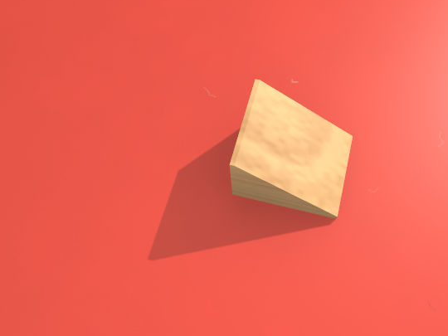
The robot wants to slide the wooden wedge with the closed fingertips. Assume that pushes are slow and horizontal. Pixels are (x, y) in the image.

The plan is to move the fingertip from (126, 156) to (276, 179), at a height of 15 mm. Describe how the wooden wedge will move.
It slides, and turns counterclockwise by about 35° (seen from above).
